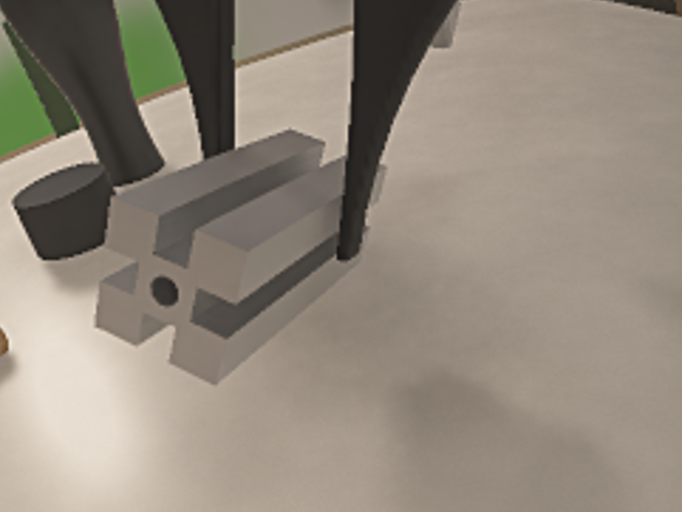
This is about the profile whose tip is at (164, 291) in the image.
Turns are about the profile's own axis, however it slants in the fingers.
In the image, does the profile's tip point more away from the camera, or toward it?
toward
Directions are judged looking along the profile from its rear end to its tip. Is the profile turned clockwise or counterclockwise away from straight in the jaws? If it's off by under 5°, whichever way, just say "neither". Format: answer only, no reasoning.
counterclockwise
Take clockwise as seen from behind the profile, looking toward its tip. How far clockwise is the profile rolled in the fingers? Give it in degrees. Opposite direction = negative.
-10
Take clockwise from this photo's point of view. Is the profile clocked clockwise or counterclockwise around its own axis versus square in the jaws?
clockwise
